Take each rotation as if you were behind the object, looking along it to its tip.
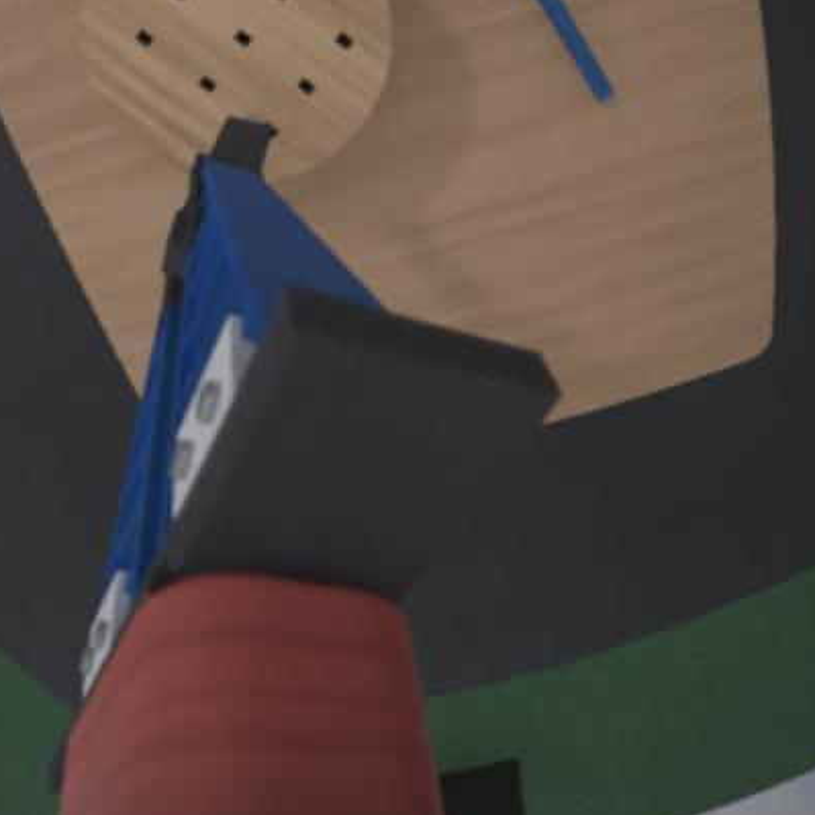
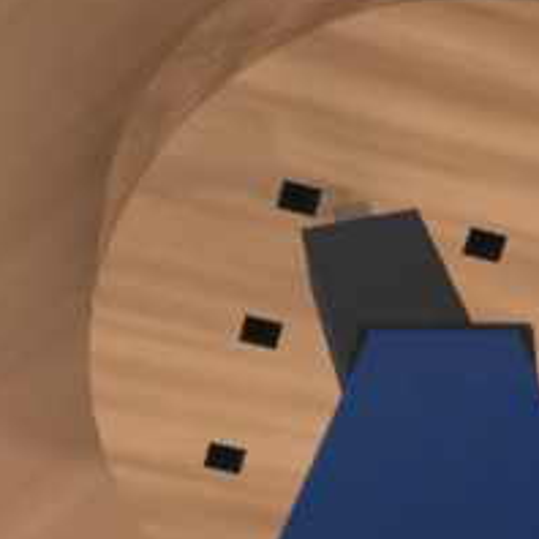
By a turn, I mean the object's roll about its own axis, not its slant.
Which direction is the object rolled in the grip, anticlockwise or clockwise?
Anticlockwise

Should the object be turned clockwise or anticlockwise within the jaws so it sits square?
Clockwise
